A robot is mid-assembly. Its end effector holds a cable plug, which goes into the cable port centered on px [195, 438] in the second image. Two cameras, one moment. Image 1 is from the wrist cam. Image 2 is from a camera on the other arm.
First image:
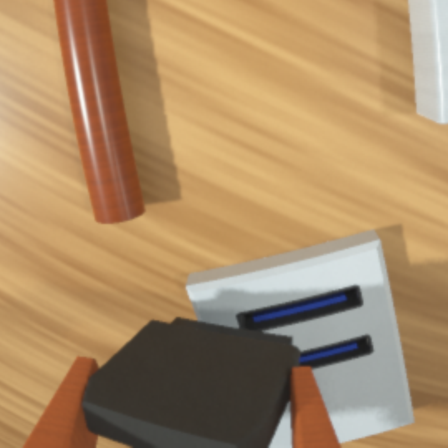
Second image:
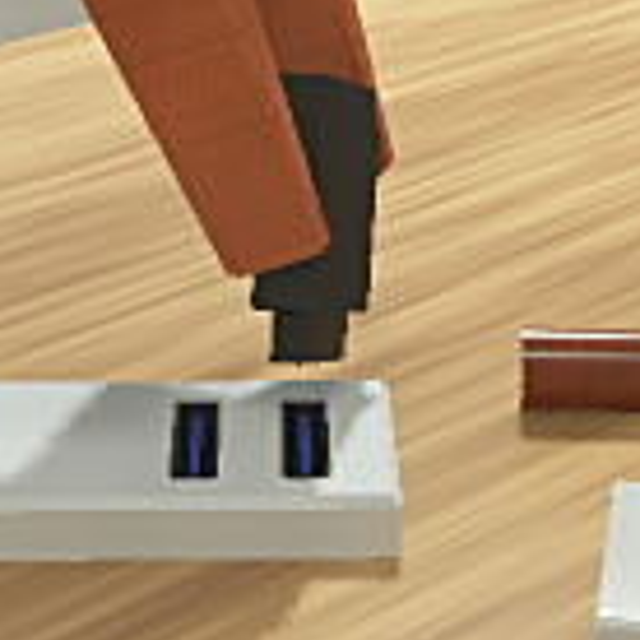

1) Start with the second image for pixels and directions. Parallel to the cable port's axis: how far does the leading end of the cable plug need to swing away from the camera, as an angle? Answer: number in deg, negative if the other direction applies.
17
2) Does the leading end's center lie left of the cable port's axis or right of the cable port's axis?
right
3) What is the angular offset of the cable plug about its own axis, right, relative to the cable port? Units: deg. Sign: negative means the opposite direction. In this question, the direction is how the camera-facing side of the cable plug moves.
-14
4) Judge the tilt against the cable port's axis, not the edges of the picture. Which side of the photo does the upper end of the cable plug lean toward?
The right.
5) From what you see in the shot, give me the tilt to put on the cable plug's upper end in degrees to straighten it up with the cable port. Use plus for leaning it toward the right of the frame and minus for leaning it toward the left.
-4°
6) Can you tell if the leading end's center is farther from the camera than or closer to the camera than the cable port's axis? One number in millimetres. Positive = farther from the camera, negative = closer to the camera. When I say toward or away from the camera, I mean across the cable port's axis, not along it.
14.7
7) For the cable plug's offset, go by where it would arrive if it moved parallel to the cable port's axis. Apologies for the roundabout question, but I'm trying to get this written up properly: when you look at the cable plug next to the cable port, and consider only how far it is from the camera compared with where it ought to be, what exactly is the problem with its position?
It's too far from the camera
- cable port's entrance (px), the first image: x=313, y=358
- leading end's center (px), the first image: x=232, y=334
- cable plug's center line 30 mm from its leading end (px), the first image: x=172, y=418
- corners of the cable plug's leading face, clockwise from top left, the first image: x=176, y=315, x=293, y=335, x=292, y=352, x=177, y=331
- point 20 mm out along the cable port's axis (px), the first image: x=323, y=412
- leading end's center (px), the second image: x=308, y=361
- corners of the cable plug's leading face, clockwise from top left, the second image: x=269, y=363, x=315, y=357, x=345, y=360, x=301, y=365
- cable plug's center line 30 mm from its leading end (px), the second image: x=323, y=129
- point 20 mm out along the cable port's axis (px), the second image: x=191, y=288
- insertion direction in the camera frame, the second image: [-0.01, 0.89, 0.46]
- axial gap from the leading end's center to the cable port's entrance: 5.2 mm
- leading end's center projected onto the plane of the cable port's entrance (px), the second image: x=308, y=398
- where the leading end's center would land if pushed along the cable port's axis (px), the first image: x=233, y=322
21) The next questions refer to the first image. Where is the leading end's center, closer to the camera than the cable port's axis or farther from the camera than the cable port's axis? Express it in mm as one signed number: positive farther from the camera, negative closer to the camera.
-11.6
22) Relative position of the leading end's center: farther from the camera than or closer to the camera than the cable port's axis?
closer
